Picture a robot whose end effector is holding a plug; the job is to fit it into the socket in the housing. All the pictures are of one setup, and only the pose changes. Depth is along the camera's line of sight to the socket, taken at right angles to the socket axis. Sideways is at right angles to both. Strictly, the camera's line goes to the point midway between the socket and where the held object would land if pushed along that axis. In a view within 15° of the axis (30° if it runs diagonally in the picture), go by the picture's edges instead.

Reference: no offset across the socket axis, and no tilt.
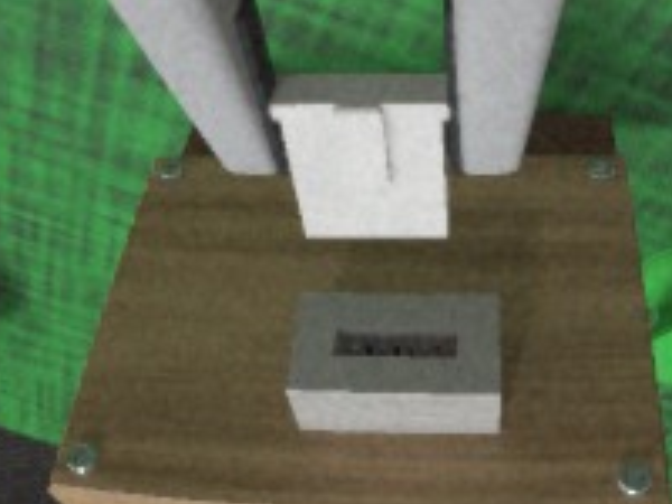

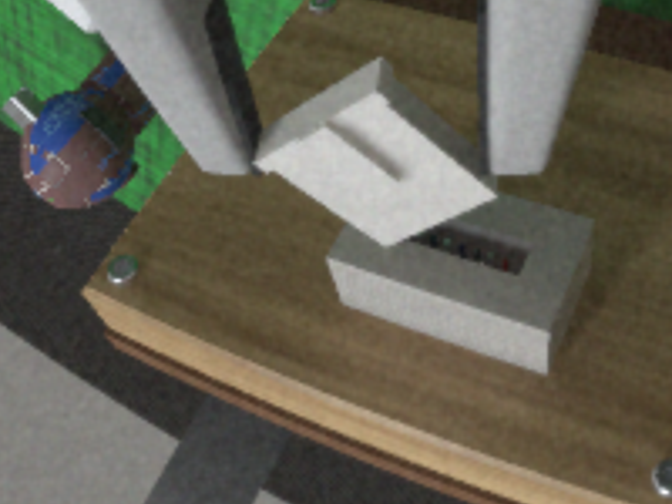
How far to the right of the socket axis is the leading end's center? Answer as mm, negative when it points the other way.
-1.8

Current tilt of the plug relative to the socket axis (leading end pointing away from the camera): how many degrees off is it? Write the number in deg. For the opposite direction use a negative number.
-5.7

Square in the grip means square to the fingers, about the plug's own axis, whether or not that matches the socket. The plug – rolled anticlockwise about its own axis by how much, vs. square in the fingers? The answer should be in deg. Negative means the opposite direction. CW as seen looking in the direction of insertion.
0.0

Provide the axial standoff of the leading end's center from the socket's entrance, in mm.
6.8

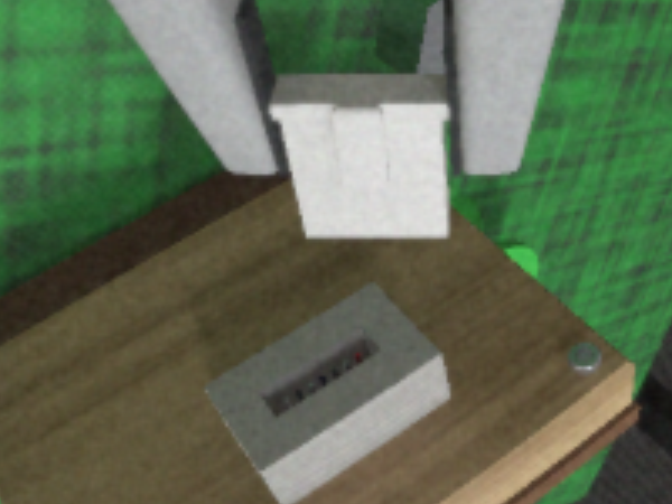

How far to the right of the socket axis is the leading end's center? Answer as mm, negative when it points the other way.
13.0

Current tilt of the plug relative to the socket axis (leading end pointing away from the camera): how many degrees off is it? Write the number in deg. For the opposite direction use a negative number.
2.8

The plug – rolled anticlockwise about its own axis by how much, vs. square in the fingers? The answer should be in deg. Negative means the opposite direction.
0.0

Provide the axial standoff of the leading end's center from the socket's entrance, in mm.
23.6

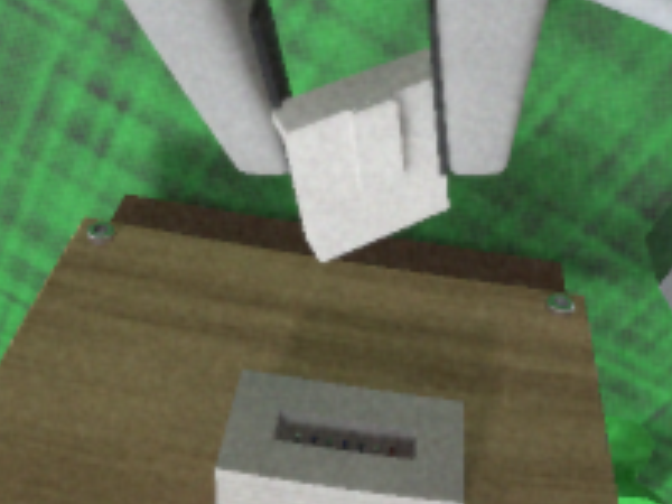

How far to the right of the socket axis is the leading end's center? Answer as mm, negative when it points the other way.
0.2

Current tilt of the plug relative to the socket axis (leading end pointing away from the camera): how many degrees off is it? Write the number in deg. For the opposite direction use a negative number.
14.0

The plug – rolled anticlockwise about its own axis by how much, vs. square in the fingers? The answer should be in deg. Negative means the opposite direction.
31.1

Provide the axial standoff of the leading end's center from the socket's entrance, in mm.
22.9
